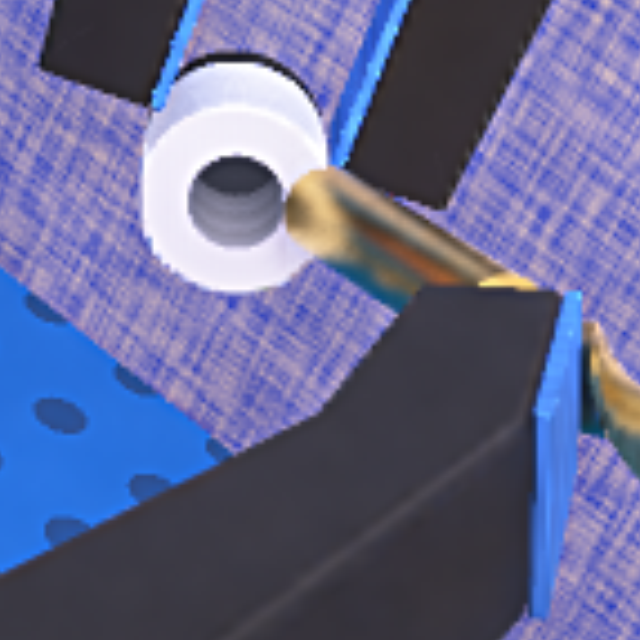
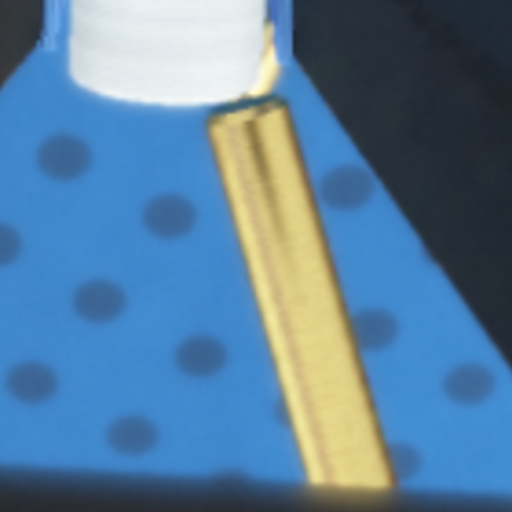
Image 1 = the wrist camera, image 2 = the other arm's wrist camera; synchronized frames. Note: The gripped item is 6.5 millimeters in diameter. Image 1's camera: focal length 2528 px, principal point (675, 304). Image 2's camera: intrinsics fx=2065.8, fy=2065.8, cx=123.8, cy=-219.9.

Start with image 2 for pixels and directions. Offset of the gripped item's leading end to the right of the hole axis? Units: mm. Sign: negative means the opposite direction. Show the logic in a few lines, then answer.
Leading end at (243, 103), hole at (164, 78)
Gap along the axis ≈ 1.0 mm
Pushed straight in, it lands at (244, 90)
Its miss has a component of 80.2 px to the right
Scale that way ≈ 13.62 px/mm
Offset = 80.2 / 13.62 = 5.9 mm
=> +5.9
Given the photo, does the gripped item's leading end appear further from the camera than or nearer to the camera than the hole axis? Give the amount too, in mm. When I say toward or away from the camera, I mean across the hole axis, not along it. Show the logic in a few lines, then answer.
Image 2: leading end at (243, 103), hole at (164, 78)
Image 1: leading end at (322, 207), hole at (236, 202)
Let g be the gap along the axis, d the offset away from image 2's camera, and s the offset to the right in image 2
s ≈ 5.9 mm
In image 2 it looks 1.5 mm out along the axis: 0.97 g - 0.26 d + 0.01 s = 1.5
In image 1 it looks 0.4 mm out along the axis: 0.23 g + 0.92 d + 0.32 s = 0.4
Solving: g = 1.0 mm, d = -1.9 mm
=> 1.9 mm nearer
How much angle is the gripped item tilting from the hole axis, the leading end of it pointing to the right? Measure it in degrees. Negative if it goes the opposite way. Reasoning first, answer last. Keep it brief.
Leading end at (243, 103)
20 mm back along its center line: (318, 366)
If it were straight, that would be at (229, 366)
The difference has a component of 88.5 px to the right
At about 13.62 px/mm, that's 88.5 / 13.62 = 6.5 mm
Its tail end leans asin(6.5 / 20) = 19° that way, so its leading end points to the left
=> -19
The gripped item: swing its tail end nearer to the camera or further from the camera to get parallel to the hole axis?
Further
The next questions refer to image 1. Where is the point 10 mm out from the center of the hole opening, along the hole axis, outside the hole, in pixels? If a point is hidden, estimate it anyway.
(236, 235)
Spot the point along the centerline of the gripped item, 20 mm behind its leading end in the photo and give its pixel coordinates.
(434, 280)
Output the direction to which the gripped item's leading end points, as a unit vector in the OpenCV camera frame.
[-0.49, -0.27, 0.83]
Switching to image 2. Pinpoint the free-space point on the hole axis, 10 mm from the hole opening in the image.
(157, 209)
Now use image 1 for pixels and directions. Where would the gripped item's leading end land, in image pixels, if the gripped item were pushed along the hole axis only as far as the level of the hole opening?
(321, 204)
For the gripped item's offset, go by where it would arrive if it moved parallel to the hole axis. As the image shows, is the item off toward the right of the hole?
Yes
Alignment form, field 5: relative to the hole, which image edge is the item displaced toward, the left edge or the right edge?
Right edge
